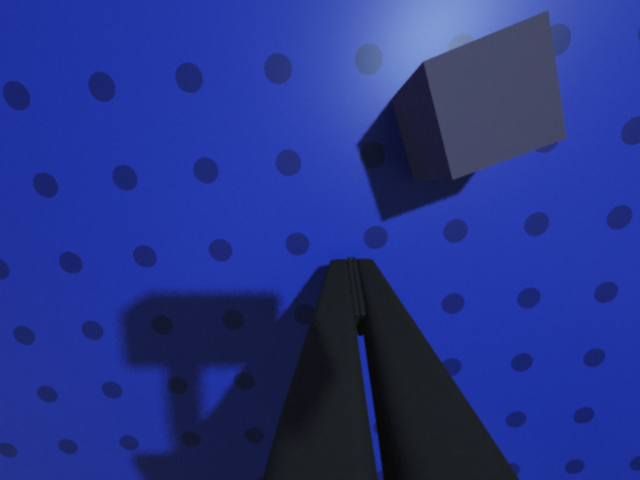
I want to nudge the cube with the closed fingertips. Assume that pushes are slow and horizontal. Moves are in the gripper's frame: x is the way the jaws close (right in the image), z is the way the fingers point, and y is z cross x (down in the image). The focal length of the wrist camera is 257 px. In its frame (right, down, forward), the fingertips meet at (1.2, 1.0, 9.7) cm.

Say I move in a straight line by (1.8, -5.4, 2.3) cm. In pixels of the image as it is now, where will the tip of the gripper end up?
(407, 96)

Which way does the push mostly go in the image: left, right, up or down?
up

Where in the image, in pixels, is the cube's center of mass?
(464, 115)

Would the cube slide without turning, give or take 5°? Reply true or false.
false

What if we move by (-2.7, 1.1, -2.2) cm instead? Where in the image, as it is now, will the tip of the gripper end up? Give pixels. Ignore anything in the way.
(275, 337)

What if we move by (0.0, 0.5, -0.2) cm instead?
(350, 280)
